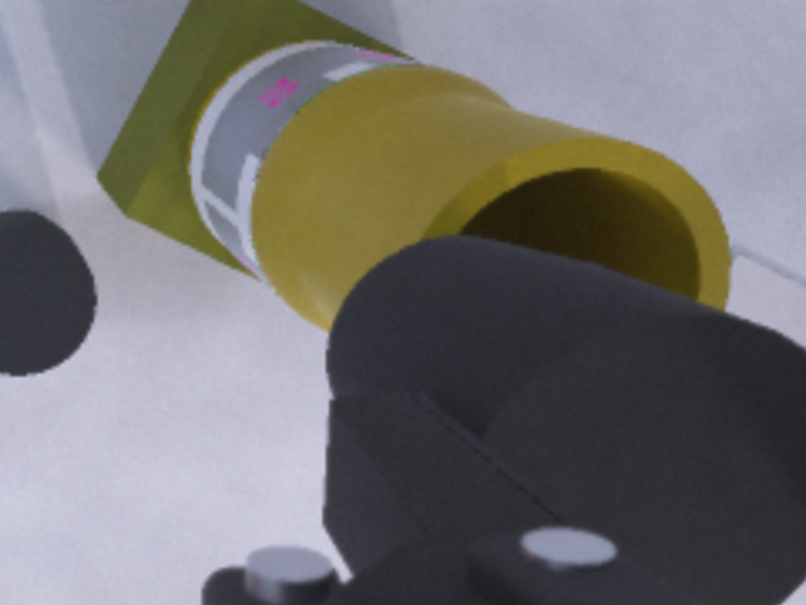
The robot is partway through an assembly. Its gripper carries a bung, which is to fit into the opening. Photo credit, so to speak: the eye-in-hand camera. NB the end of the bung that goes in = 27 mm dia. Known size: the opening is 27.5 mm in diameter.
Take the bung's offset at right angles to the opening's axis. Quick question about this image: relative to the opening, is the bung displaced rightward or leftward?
It's displaced leftward.
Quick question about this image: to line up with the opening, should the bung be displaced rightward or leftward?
It should be displaced rightward.
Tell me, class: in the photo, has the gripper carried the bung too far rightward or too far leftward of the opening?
It has carried it too far leftward.
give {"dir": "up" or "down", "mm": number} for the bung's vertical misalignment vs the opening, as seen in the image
{"dir": "down", "mm": 3.3}
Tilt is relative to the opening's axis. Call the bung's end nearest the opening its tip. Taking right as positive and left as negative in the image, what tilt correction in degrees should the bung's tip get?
2°
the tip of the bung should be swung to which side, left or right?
right
